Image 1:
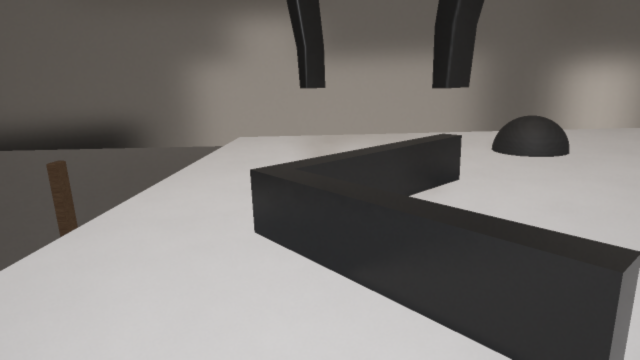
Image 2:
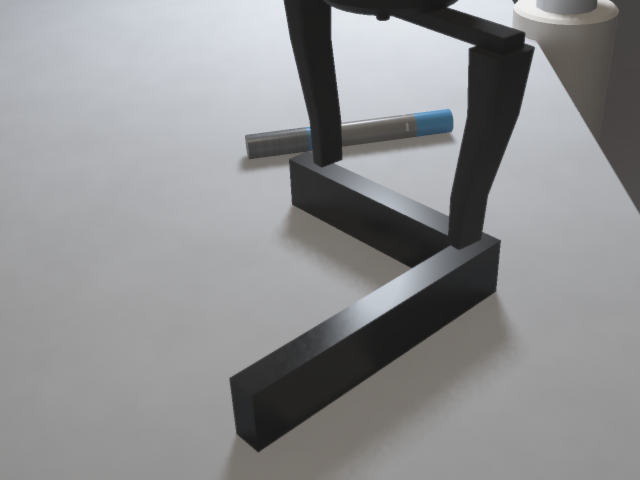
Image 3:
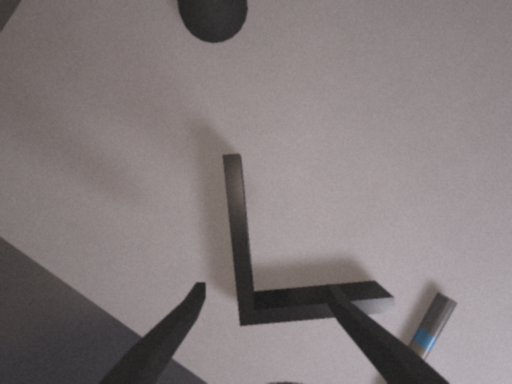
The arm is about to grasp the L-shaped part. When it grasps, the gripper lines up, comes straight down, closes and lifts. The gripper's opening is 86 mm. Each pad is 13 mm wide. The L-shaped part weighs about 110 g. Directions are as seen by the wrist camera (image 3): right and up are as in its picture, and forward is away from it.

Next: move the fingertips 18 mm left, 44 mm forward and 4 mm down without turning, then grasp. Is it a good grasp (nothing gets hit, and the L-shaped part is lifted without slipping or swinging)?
Yes

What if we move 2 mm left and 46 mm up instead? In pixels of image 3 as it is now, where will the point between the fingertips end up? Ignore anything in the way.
[263, 227]

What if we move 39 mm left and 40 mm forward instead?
[220, 270]

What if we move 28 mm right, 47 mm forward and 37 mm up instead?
[292, 228]

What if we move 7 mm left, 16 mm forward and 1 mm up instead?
[255, 281]
